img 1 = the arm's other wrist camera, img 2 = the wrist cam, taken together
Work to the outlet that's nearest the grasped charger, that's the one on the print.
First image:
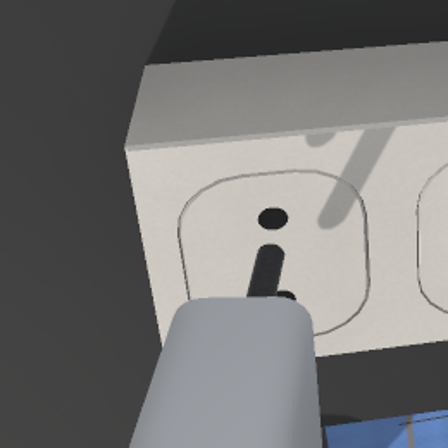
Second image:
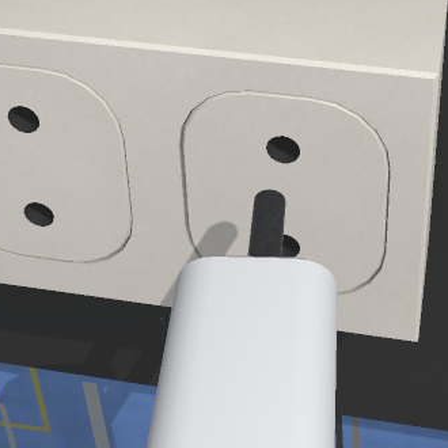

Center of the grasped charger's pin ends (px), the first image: (276, 297)
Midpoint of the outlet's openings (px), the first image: (277, 260)
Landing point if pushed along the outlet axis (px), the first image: (277, 256)
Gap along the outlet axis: 9 mm
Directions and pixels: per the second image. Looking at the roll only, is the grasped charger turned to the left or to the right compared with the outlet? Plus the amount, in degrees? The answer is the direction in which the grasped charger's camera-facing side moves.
0°
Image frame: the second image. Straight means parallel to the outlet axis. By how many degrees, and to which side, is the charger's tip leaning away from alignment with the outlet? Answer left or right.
8 degrees, left
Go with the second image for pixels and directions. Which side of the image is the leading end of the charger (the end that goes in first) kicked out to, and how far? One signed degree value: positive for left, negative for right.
8°
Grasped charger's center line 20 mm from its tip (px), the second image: (260, 367)
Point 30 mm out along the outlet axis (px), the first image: (273, 416)
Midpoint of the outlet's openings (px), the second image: (283, 199)
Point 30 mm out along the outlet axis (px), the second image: (237, 362)
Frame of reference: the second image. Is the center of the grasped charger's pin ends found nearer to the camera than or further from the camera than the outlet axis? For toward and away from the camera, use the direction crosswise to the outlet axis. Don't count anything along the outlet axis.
Further
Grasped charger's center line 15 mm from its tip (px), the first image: (259, 373)
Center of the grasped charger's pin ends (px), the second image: (271, 246)
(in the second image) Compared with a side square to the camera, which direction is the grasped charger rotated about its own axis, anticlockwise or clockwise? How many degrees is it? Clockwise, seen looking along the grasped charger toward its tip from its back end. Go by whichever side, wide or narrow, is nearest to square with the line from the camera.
5° anticlockwise
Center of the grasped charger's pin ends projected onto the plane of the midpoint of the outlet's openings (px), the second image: (283, 204)
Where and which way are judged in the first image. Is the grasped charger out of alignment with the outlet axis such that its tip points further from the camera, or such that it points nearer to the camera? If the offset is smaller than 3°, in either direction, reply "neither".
neither
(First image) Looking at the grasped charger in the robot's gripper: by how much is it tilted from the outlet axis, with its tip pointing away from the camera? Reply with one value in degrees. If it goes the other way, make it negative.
+2
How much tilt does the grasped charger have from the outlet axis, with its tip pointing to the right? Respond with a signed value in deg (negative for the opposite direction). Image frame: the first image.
+8
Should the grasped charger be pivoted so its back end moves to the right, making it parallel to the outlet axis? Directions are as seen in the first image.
Yes
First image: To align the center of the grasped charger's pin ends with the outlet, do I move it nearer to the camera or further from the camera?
Further
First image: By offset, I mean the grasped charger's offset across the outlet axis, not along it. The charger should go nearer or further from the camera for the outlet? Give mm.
Further, 1 mm.
